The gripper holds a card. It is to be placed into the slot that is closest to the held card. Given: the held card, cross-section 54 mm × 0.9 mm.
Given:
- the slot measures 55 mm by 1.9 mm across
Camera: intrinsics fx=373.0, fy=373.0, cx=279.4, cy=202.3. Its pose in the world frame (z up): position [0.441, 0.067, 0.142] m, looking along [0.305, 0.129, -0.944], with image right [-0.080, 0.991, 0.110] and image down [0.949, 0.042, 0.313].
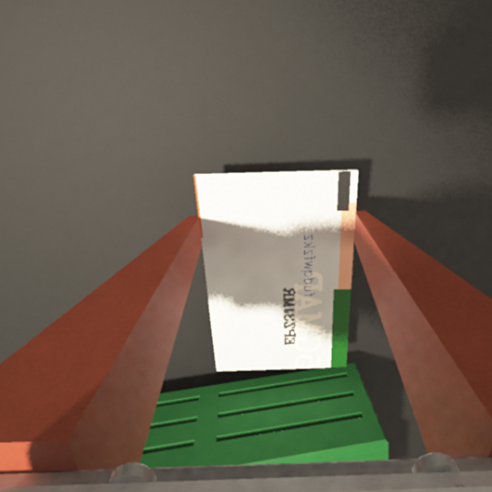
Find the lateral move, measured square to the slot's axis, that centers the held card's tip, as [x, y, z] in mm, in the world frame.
[0.0, 0.2, 0.2]
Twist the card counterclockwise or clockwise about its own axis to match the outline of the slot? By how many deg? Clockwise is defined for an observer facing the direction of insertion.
Counterclockwise, 6°
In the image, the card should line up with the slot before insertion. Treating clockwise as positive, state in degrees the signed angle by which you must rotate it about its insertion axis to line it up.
-6°
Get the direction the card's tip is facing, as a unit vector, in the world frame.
[0.99, 0.11, -0.07]
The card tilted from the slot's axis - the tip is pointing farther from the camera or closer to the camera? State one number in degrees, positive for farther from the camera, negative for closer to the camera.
4
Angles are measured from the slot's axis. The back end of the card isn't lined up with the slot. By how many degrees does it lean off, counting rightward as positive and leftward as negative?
+4°
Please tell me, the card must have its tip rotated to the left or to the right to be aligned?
To the right.
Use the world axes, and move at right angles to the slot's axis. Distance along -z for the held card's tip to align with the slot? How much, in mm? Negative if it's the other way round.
0
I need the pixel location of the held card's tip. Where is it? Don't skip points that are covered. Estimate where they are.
x=281, y=368
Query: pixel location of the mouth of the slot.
x=283, y=384
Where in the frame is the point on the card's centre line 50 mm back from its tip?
x=278, y=265
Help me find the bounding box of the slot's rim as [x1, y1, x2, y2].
[220, 373, 346, 396]
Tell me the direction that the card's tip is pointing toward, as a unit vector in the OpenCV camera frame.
[0.02, 0.92, 0.38]
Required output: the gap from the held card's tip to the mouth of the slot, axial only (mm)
8 mm
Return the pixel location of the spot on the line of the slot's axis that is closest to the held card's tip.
x=282, y=368
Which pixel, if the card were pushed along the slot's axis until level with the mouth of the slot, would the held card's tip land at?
x=283, y=384
